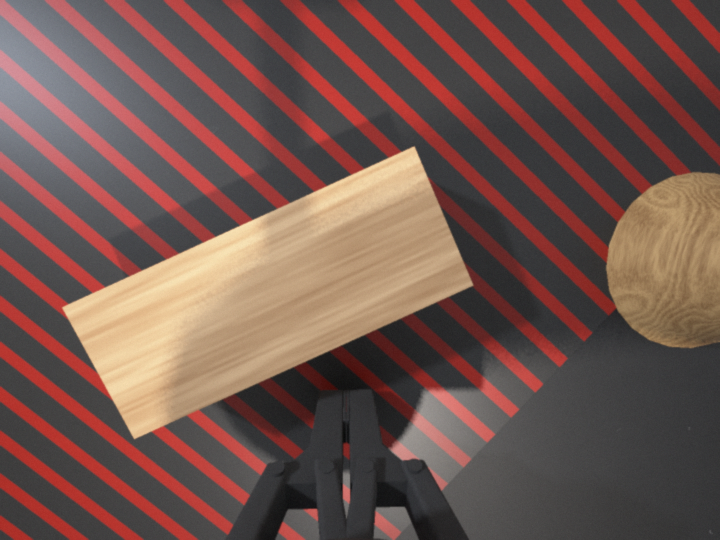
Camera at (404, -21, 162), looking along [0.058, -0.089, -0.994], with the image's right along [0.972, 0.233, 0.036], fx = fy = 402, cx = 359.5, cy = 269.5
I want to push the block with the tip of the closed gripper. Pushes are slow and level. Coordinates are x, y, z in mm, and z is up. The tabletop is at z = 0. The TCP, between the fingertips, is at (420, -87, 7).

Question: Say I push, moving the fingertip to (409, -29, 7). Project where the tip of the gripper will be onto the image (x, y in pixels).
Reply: (353, 254)

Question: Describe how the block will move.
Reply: It slides, and turns counterclockwise by about 20° (seen from above).

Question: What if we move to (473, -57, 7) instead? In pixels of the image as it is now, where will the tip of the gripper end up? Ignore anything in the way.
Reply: (490, 359)

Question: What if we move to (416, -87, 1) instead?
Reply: (336, 393)

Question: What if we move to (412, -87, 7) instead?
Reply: (326, 397)

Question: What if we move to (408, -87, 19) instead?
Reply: (315, 409)
